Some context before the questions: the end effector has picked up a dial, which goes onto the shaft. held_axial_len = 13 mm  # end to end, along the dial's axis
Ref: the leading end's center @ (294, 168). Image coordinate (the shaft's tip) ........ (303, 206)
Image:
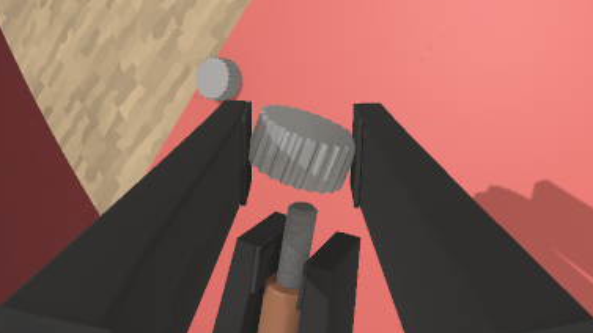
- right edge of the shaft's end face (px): (314, 208)
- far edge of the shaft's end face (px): (303, 201)
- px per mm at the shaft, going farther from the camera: 1.5
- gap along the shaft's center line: 11.2 mm
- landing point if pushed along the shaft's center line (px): (288, 205)

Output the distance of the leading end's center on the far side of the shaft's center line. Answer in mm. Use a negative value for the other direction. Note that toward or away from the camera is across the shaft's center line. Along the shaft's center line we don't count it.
-0.6

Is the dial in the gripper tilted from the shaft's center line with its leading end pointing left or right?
left

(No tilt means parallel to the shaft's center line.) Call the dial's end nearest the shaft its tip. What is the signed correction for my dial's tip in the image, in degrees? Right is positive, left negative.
11.7°
